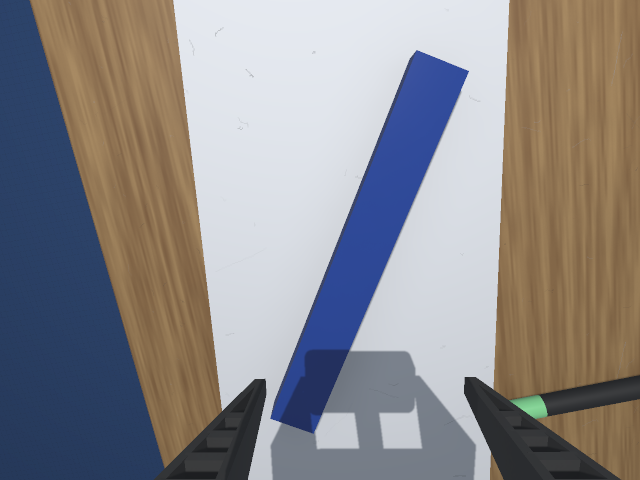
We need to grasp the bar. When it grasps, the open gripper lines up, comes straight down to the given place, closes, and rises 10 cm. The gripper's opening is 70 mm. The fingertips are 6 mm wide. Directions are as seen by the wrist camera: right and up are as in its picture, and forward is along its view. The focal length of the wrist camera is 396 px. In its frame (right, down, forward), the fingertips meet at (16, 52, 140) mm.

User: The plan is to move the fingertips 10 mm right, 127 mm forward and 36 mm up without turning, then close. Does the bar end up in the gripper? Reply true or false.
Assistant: false

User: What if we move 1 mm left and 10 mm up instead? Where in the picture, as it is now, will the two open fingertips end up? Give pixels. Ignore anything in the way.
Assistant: (262, 357) and (460, 355)

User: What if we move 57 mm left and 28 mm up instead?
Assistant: (106, 306) and (302, 304)

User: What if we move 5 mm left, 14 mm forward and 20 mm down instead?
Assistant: (258, 423) and (438, 422)

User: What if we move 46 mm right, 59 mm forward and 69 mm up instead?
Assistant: (373, 206) and (513, 203)
